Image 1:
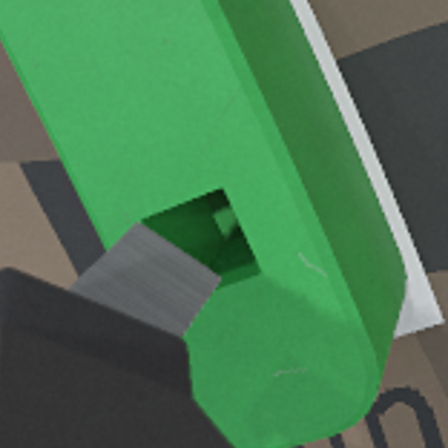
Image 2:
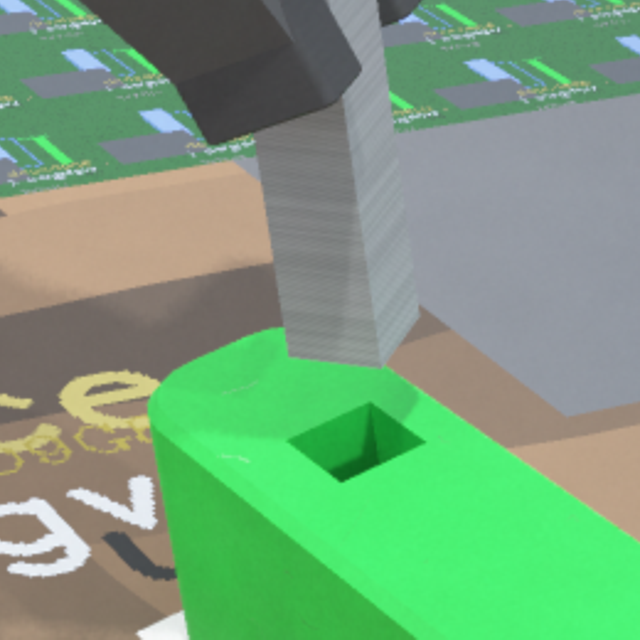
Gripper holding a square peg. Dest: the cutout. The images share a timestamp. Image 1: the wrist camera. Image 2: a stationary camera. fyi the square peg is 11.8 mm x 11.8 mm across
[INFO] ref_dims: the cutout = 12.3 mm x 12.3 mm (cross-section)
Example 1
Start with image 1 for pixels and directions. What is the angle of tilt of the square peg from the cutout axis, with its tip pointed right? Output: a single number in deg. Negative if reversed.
0

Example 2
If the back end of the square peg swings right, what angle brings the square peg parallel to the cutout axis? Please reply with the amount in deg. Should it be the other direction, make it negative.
0

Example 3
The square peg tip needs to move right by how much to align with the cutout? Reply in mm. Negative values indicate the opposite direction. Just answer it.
1.7

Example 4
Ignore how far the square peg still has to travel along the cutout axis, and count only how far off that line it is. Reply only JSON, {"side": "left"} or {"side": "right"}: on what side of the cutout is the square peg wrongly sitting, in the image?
{"side": "left"}

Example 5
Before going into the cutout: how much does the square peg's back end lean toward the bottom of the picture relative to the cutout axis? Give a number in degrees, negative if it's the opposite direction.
0

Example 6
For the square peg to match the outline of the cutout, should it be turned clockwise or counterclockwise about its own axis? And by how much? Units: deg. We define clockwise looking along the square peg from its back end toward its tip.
Clockwise, 34 deg

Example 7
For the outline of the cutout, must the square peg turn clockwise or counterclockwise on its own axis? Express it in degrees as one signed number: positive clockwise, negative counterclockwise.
34

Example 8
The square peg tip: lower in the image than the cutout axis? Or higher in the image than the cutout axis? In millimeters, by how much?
Lower, 0.6 mm
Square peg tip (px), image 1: (155, 287)
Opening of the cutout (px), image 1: (201, 246)
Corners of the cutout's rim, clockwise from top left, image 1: (139, 219), (222, 187), (262, 273), (180, 302)
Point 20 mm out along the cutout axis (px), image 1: (153, 303)
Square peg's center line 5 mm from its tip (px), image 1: (142, 303)
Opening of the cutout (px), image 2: (355, 441)
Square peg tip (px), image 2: (354, 336)
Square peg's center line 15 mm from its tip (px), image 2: (338, 226)
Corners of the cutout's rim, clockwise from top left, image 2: (285, 440), (370, 401), (427, 442), (341, 483)
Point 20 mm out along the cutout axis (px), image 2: (334, 298)
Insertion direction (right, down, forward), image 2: [0.15, 0.89, 0.44]
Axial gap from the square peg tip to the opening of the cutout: 14.1 mm
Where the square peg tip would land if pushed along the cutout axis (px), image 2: (369, 437)
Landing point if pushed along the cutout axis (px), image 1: (188, 248)
